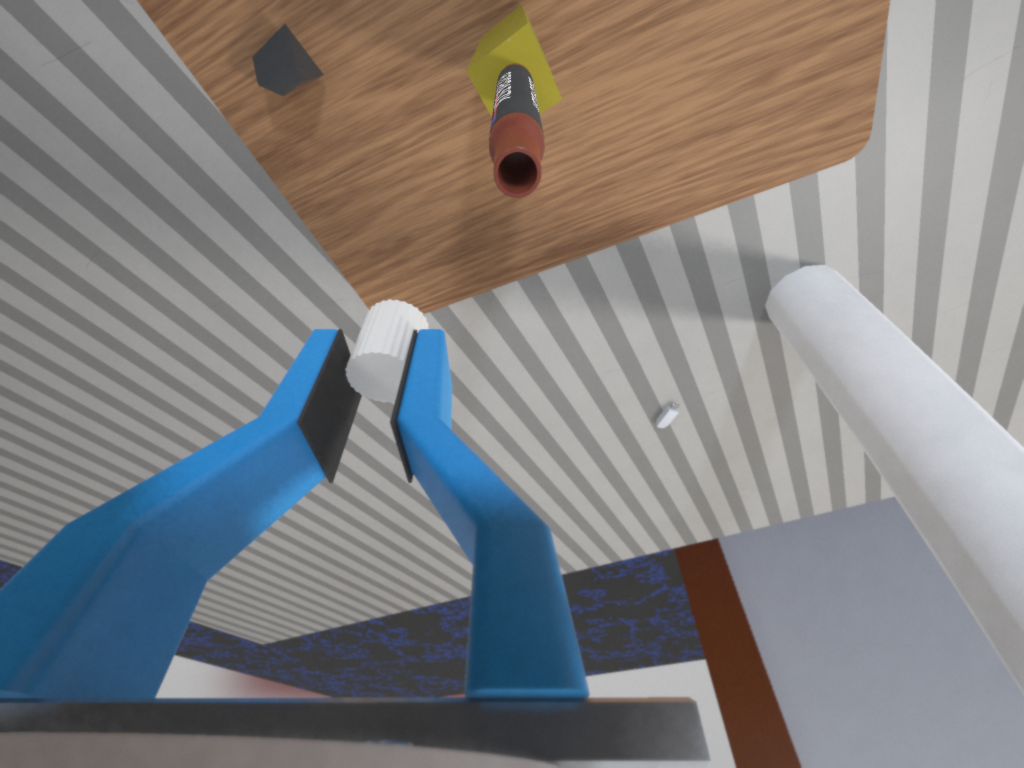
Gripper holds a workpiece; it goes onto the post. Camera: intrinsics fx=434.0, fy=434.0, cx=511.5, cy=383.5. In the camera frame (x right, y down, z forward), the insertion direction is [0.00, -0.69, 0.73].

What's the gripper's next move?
Shift the workpiece 19.7 mm right and 41.3 mm closer to the camera. Then push it straight on.
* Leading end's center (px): x=397, y=325
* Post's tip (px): x=517, y=173
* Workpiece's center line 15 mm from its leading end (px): x=385, y=365
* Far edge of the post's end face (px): x=510, y=197
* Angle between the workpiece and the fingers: 0°
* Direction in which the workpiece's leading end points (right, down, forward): [0.00, -0.71, 0.71]
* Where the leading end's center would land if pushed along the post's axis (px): x=403, y=308
